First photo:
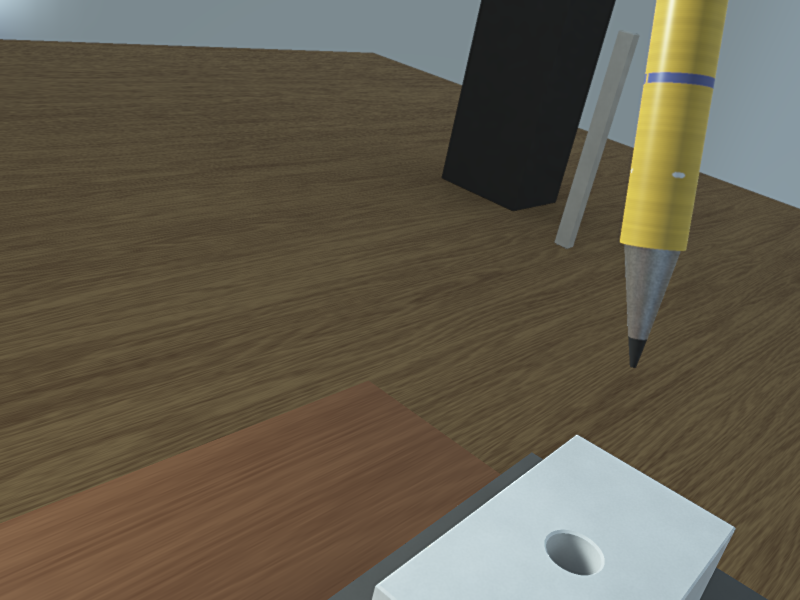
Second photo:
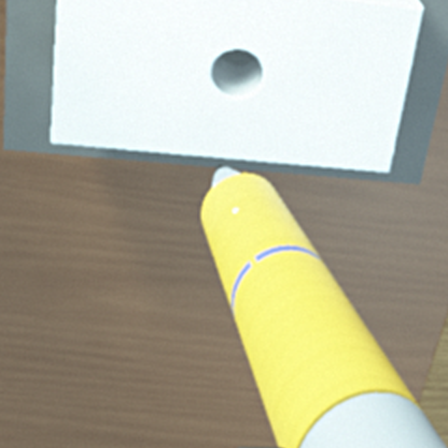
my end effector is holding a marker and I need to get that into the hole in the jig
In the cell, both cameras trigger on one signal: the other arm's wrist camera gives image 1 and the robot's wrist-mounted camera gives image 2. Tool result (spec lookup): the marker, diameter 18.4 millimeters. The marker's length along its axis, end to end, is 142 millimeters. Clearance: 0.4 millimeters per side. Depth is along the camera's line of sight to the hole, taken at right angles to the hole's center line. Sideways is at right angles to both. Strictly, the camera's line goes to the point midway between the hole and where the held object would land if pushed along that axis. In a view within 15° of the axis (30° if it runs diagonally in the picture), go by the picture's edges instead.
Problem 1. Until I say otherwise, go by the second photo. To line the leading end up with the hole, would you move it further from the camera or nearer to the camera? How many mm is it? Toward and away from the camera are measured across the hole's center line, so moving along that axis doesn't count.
2.9 mm further
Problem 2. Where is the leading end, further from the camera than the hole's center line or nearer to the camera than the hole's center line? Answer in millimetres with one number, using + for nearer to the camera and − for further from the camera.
+2.9
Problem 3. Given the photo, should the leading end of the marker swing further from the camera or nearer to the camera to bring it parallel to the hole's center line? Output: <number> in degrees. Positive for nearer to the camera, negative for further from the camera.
+13
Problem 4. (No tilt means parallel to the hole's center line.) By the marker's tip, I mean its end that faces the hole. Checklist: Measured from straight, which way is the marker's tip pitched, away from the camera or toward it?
The tip is pitched 13° away from the camera.
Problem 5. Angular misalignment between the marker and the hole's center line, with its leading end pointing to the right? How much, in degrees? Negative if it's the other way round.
-9
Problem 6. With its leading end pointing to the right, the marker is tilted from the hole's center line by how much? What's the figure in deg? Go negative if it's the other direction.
-9
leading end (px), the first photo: (633, 366)
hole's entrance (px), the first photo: (574, 551)
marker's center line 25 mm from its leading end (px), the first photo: (646, 284)
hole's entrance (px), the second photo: (237, 74)
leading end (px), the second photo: (219, 168)
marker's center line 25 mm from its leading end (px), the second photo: (233, 196)
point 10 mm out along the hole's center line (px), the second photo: (236, 84)
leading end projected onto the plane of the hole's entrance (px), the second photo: (227, 66)
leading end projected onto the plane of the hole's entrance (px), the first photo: (562, 552)
